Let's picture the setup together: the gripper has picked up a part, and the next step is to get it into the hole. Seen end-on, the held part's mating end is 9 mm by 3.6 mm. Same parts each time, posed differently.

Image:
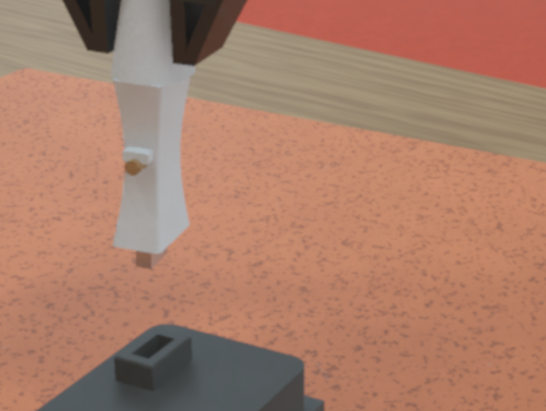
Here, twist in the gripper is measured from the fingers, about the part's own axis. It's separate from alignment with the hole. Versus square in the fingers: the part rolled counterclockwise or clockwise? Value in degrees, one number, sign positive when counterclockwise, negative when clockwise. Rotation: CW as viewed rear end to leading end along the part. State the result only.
0.0
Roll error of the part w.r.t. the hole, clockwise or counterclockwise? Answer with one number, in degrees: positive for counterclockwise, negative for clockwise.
12.1
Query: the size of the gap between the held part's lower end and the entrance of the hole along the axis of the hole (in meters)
0.0204 m

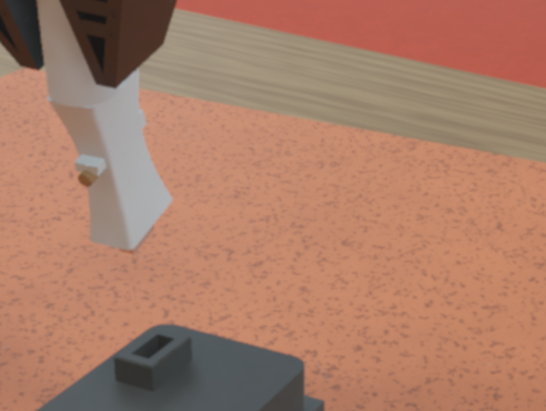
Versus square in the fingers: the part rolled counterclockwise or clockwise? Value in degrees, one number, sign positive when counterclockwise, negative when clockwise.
4.1
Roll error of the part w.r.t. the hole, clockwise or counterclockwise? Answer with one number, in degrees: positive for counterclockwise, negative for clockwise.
2.9
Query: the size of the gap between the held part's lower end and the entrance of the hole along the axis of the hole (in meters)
0.0241 m

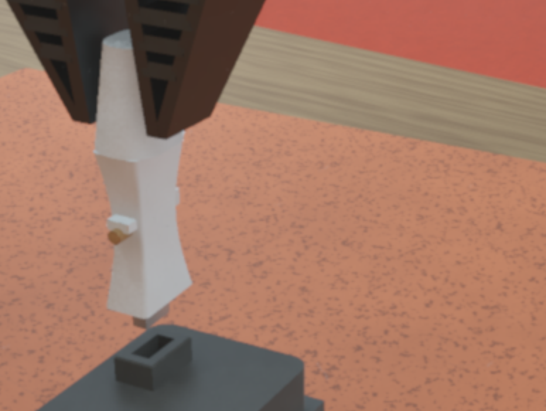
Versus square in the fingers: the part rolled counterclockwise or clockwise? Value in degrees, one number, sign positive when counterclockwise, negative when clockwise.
0.0
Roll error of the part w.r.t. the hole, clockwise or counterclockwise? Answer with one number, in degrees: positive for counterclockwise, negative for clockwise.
0.0
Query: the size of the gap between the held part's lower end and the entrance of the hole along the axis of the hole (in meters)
0.0069 m

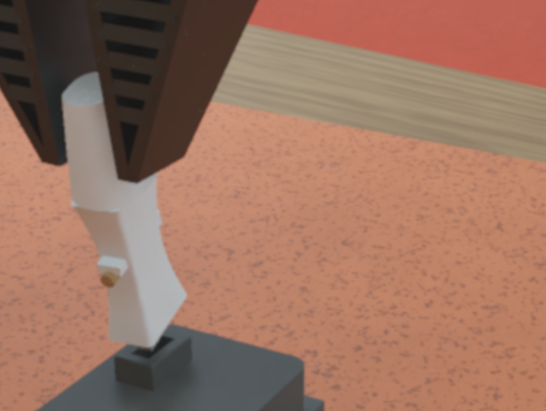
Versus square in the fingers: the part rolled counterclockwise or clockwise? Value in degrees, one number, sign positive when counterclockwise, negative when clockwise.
6.5
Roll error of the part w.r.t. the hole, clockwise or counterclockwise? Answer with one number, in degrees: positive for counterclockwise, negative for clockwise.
6.6
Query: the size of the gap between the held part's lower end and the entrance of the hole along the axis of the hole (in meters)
0.0024 m

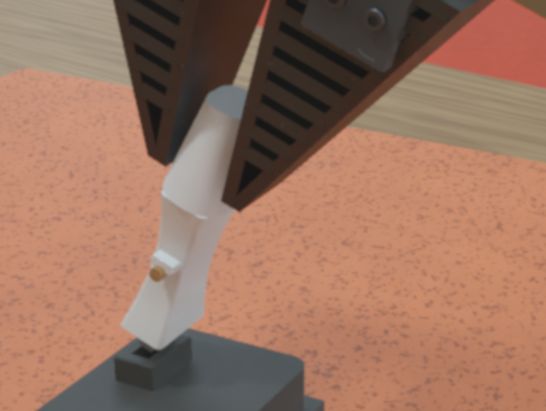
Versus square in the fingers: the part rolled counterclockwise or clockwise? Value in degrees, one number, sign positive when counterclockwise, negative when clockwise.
0.0
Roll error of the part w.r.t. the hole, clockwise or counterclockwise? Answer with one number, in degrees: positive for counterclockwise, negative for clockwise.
0.0
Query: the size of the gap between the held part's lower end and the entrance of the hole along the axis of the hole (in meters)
0.0010 m

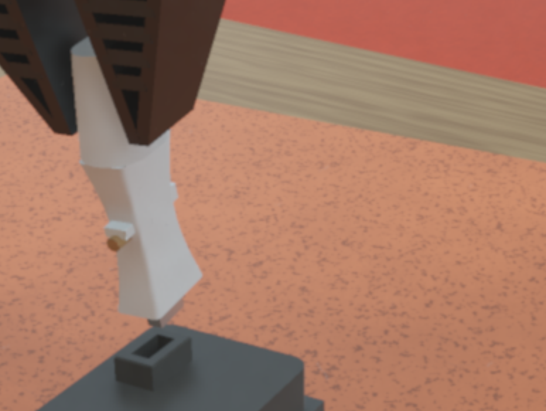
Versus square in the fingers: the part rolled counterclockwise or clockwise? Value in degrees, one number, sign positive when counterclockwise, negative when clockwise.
0.0
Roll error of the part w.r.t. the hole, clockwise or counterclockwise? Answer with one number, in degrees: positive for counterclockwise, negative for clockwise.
0.0
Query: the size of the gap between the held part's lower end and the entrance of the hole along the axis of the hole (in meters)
0.0088 m

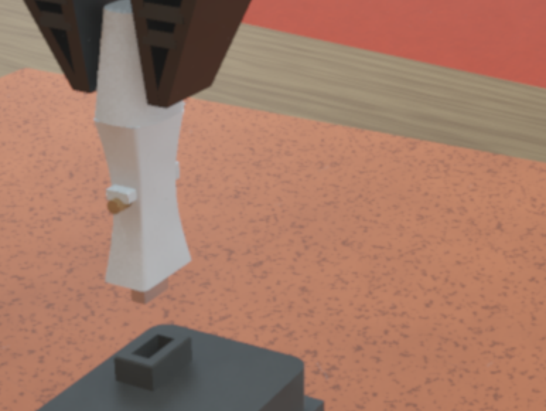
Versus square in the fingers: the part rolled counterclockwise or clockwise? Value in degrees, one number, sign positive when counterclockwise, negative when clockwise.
0.0
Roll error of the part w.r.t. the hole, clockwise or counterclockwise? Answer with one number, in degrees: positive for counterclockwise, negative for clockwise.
0.0
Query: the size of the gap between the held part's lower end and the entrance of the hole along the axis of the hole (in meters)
0.0129 m

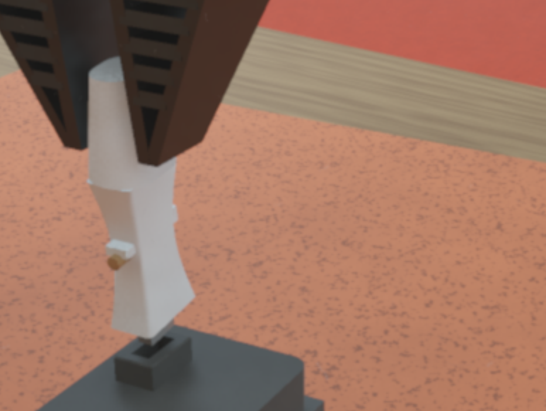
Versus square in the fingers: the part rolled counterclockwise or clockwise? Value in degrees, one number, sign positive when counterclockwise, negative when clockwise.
0.0
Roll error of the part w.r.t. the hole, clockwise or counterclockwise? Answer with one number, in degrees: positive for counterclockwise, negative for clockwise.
0.0
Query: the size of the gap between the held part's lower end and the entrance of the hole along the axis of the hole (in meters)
0.0021 m
